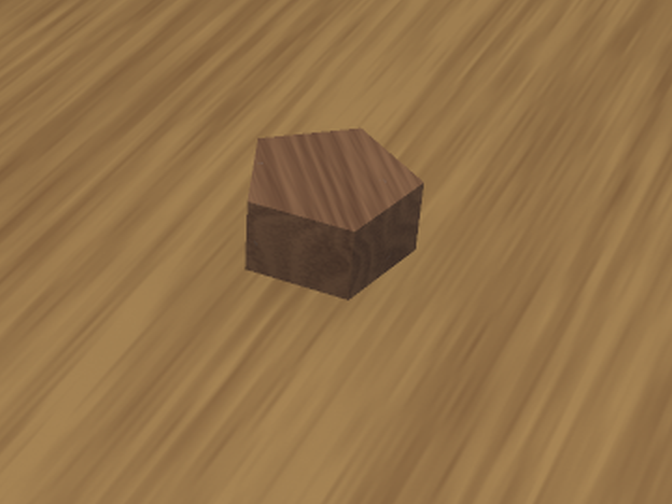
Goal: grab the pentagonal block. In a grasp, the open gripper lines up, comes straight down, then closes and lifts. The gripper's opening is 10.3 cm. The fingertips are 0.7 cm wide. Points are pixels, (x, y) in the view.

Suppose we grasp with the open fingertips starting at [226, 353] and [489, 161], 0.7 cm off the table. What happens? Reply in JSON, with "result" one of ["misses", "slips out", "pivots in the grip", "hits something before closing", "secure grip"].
{"result": "secure grip"}
